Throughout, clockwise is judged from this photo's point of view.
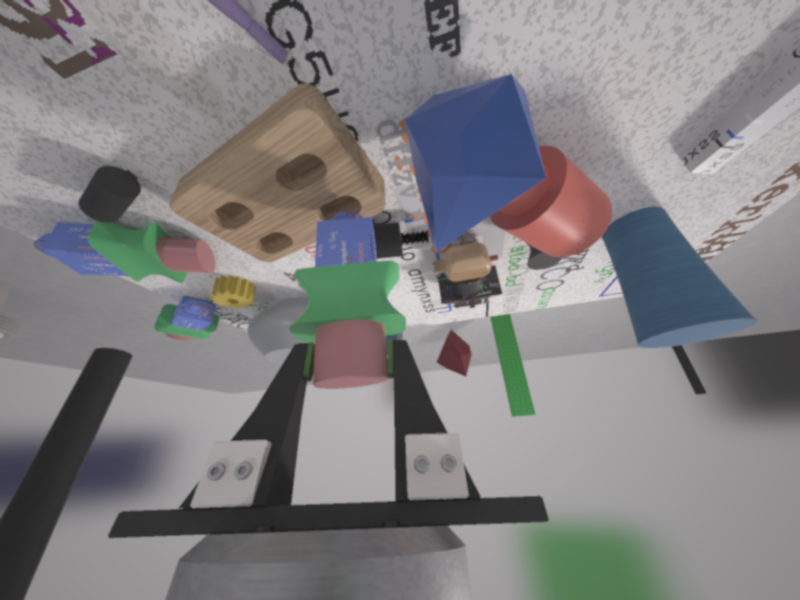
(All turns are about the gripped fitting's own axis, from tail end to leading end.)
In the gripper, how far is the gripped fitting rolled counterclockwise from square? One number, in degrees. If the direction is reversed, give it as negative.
0

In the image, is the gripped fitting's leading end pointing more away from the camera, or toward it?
away
